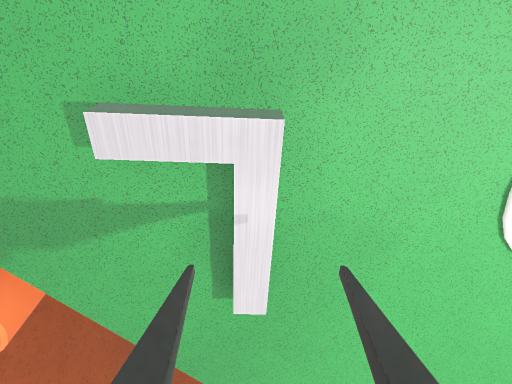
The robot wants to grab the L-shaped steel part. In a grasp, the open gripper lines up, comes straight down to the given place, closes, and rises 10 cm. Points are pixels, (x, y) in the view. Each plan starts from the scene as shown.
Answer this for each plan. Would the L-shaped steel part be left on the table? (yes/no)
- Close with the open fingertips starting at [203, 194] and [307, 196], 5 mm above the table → no
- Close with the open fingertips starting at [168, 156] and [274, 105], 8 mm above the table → yes
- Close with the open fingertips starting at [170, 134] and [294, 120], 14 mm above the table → yes
